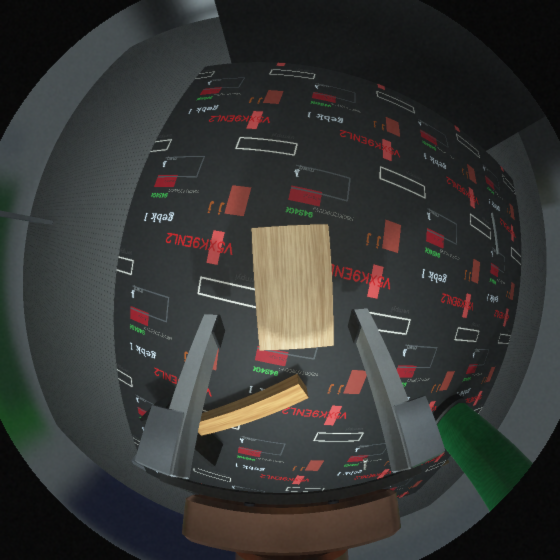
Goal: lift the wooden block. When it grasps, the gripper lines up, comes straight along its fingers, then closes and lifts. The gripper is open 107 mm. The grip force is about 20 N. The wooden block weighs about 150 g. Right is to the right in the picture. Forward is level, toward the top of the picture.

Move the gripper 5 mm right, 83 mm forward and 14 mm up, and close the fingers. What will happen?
The fingers miss it, and close on air.

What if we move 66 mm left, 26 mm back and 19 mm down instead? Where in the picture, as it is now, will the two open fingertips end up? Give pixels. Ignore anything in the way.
(172, 338) and (272, 341)

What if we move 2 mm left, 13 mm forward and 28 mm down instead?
(229, 302) and (338, 298)

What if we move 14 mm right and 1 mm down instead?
(239, 322) and (363, 316)

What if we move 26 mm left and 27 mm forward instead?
(193, 290) and (320, 286)

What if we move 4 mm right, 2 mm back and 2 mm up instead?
(226, 325) and (354, 320)
